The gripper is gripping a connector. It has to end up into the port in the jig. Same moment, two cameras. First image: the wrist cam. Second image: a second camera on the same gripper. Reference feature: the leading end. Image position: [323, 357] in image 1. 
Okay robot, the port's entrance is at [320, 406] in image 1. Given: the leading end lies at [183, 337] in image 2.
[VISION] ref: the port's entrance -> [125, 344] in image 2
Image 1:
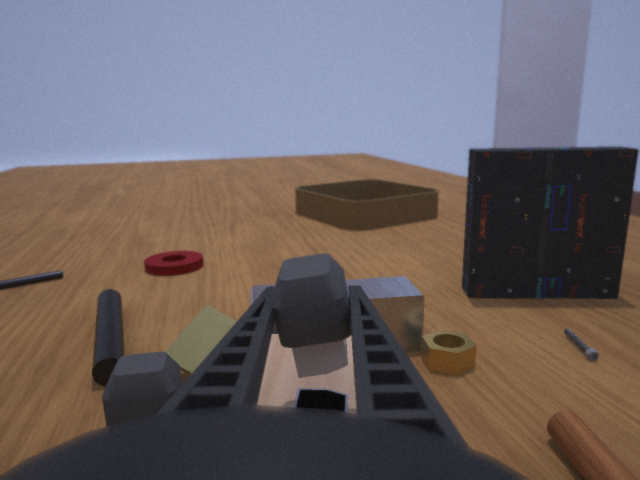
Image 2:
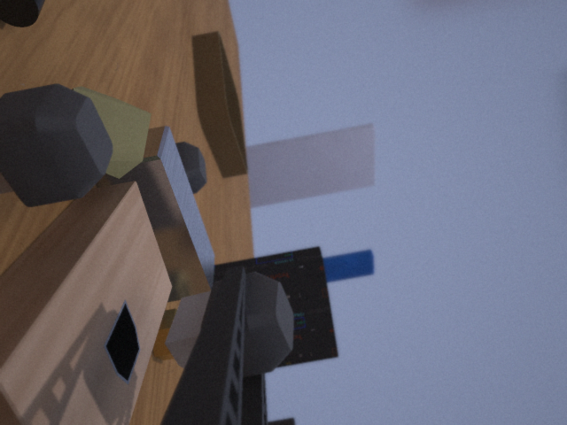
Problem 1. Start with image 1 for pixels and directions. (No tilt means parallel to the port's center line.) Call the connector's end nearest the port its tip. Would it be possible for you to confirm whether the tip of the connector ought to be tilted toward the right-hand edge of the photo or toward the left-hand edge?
It ought to be tilted toward the left-hand edge.
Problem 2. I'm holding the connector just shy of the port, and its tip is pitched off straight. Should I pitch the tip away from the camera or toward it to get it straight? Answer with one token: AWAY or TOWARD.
TOWARD
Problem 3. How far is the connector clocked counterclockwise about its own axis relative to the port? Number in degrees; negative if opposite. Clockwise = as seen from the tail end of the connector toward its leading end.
3.8
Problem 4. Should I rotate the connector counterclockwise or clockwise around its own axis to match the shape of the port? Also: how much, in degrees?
3.8 degrees clockwise
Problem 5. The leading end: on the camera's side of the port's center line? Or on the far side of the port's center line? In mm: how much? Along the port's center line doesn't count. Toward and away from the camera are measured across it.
0.1 mm to the camera's side
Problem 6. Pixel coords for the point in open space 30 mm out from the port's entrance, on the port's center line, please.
[318, 311]
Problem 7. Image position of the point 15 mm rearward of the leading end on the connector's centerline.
[314, 311]
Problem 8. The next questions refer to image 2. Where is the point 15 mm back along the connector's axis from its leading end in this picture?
[235, 326]
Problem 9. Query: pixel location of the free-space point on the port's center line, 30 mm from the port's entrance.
[234, 325]
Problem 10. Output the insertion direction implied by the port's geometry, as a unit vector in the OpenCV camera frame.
[-0.98, 0.18, 0.02]
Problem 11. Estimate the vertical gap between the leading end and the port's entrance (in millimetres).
15.9
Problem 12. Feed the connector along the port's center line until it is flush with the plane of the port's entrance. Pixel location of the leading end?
[126, 347]
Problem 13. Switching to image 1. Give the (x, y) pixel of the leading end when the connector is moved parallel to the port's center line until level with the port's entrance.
[324, 406]
